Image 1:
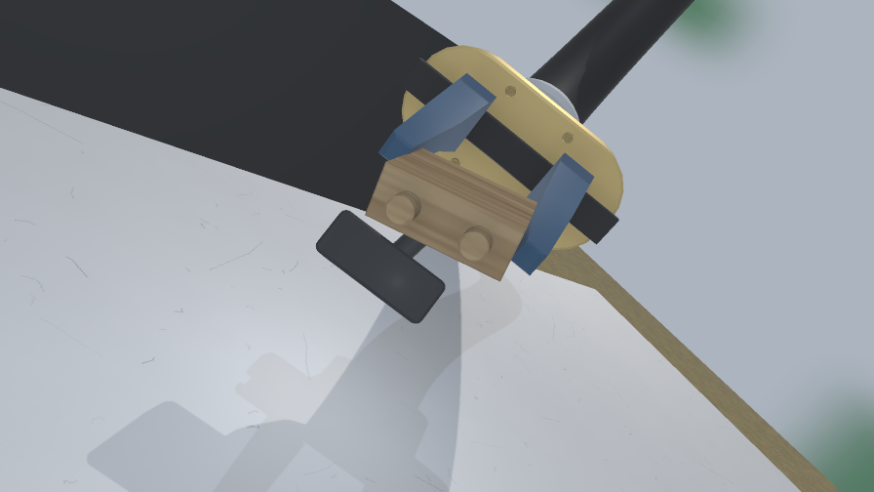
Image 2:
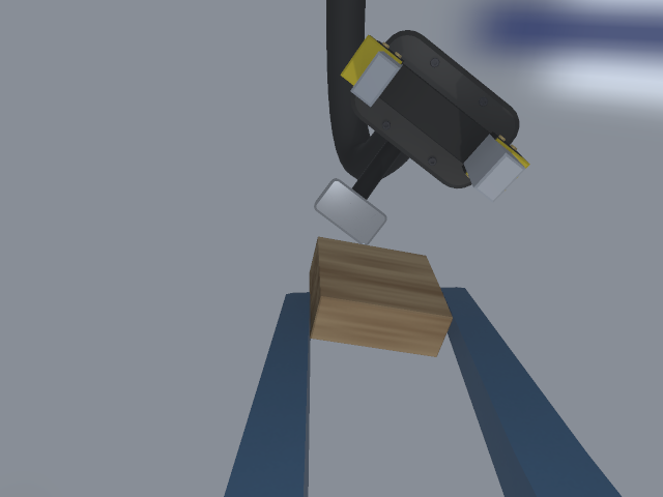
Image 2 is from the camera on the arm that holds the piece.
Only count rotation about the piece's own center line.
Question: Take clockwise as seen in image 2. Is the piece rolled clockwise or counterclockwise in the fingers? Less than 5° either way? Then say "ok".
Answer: Clockwise

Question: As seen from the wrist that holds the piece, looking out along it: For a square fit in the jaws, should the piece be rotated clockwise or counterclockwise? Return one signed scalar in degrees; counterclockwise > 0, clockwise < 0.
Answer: 14

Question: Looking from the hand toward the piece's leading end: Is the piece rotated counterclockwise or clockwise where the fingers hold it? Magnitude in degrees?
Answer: 14° clockwise
